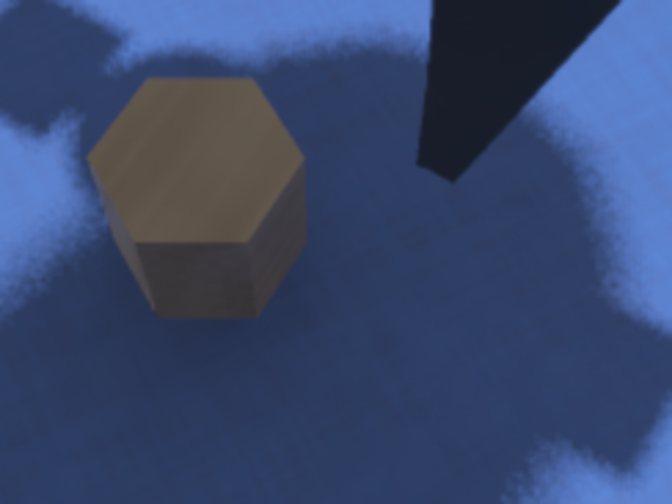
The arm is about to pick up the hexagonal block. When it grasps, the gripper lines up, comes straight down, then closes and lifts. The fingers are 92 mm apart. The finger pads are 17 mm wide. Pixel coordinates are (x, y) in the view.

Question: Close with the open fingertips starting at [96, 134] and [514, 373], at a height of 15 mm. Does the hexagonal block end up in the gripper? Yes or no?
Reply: Yes
